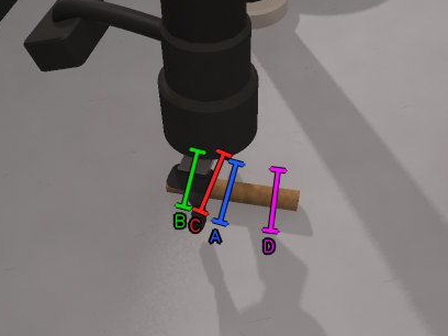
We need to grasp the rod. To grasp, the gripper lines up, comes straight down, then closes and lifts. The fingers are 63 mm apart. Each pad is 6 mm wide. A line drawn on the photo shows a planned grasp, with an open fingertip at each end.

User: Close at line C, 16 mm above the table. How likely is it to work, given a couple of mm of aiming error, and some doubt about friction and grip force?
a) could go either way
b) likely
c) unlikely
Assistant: c
